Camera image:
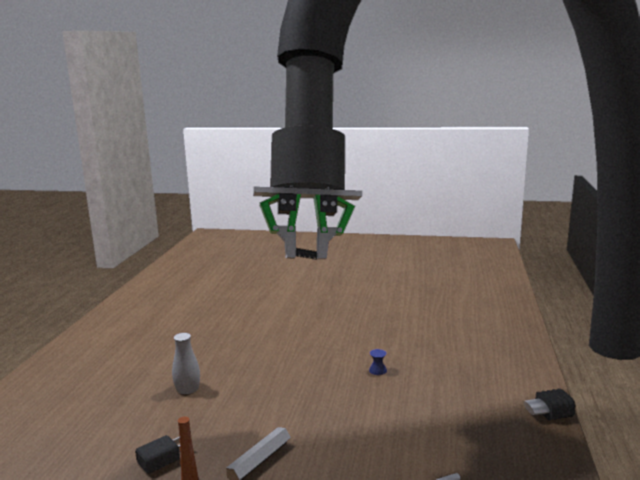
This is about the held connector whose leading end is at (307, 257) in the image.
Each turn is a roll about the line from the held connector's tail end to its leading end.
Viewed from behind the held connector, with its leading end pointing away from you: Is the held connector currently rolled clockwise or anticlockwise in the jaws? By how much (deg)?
Anticlockwise, 8 degrees
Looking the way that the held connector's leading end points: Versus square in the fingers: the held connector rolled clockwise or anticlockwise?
Anticlockwise
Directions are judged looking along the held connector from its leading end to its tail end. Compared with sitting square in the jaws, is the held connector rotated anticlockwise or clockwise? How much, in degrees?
Clockwise, 8 degrees
